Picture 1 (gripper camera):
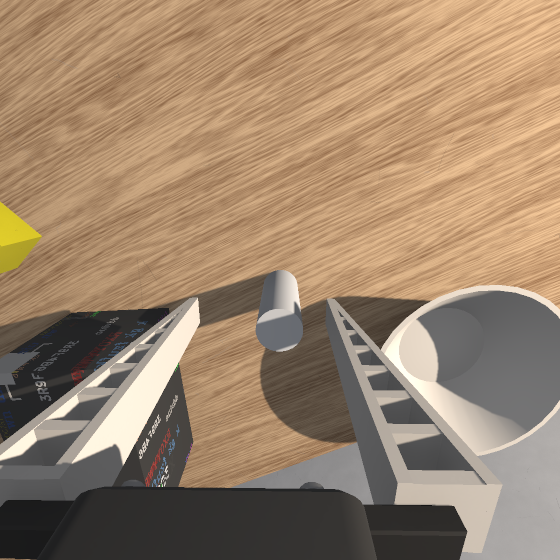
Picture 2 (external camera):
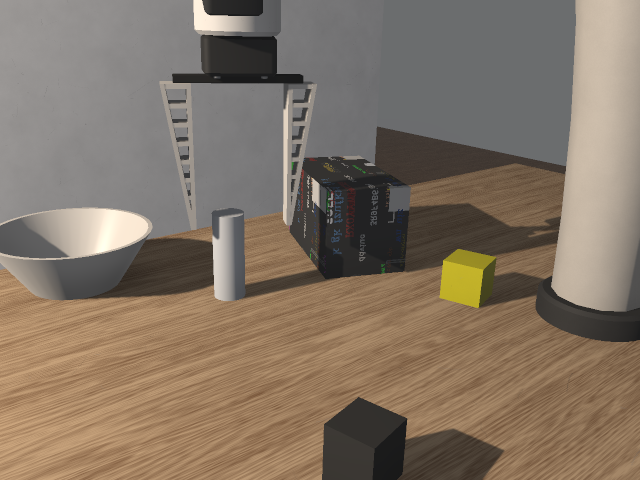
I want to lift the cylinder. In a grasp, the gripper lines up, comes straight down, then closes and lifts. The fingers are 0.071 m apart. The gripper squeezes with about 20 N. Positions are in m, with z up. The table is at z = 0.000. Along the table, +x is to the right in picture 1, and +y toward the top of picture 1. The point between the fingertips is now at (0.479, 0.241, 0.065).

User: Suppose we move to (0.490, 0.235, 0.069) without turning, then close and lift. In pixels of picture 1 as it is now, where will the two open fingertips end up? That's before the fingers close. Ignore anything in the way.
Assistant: (218, 323) and (347, 324)

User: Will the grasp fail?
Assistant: No

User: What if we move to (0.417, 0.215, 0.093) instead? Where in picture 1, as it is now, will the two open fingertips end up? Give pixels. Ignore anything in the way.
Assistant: (65, 381) and (206, 382)

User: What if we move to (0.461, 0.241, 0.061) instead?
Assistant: (170, 307) and (294, 308)

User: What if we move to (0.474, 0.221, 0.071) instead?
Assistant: (189, 347) and (316, 348)

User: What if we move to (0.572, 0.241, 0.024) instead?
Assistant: (351, 286) and (456, 287)
